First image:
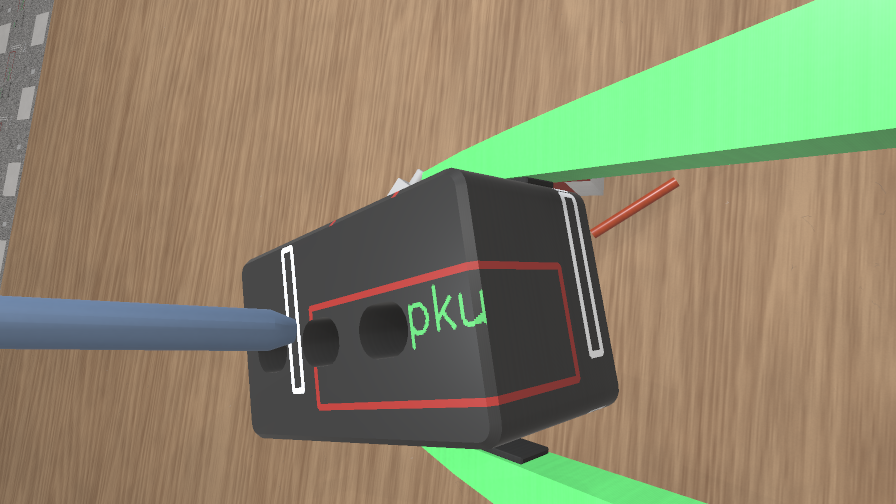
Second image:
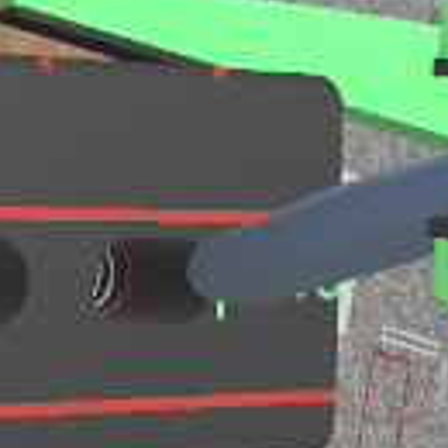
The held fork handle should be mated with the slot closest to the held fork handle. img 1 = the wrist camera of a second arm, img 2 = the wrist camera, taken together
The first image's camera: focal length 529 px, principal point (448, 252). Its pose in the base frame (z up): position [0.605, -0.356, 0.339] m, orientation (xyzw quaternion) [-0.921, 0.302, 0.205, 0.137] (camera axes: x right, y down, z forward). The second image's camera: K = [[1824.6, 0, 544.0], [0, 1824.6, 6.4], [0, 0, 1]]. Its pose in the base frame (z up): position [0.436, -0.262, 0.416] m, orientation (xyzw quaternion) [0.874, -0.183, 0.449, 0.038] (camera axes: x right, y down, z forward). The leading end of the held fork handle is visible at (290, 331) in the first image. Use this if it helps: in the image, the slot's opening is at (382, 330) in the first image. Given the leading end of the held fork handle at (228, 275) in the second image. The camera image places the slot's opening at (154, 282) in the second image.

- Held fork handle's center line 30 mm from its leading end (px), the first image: (56, 324)
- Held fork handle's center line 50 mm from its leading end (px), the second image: (398, 215)
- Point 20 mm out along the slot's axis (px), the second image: (232, 288)
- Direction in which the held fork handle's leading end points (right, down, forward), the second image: [-0.42, 0.22, 0.88]
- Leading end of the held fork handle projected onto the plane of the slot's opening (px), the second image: (156, 270)
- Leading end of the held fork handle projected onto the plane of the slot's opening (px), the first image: (382, 323)
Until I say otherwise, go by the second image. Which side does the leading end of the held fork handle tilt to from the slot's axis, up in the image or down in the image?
Down
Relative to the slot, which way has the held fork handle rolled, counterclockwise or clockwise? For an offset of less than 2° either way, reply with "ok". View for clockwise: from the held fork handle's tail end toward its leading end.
Clockwise
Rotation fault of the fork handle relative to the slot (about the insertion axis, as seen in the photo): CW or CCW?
CW
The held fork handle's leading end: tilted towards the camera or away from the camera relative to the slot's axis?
Away
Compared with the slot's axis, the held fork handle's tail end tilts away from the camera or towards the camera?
Towards
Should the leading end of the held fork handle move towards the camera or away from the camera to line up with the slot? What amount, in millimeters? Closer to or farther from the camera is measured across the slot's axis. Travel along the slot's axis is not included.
Towards, 0.1 mm
